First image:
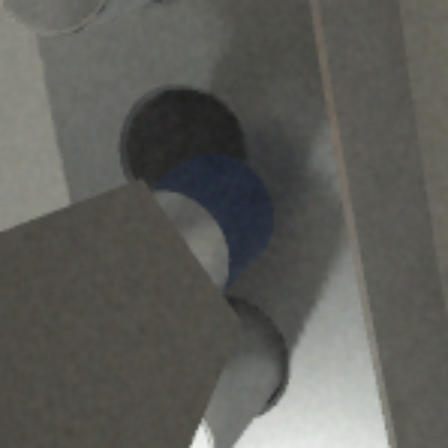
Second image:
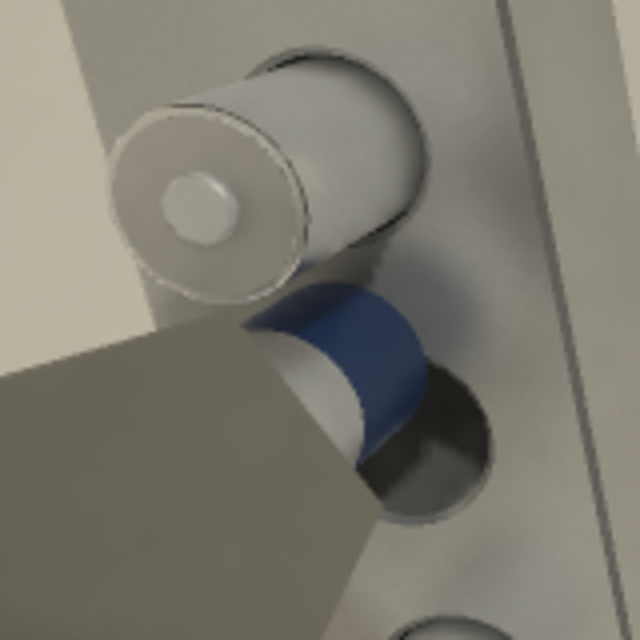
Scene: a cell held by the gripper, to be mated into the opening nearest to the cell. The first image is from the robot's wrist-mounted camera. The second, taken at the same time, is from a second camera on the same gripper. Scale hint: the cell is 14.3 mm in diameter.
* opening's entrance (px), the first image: (183, 154)
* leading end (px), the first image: (217, 213)
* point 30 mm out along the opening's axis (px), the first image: (68, 235)
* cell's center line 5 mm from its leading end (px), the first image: (202, 226)
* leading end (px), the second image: (345, 361)
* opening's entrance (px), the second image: (399, 438)
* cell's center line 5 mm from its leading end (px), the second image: (323, 378)
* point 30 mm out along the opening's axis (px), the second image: (255, 573)
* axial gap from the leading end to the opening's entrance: 0 mm
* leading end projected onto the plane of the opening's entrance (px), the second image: (346, 361)
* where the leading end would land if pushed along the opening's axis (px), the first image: (218, 212)
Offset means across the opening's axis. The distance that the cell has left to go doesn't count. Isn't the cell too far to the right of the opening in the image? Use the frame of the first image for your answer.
Yes
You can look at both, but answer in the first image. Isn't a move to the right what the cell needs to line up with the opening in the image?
No
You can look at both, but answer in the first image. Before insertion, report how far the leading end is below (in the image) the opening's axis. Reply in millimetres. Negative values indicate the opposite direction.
7
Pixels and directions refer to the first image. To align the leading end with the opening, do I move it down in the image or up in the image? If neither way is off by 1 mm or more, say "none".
up
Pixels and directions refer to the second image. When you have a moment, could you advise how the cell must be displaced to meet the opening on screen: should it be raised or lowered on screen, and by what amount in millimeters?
Lowered, 7 mm
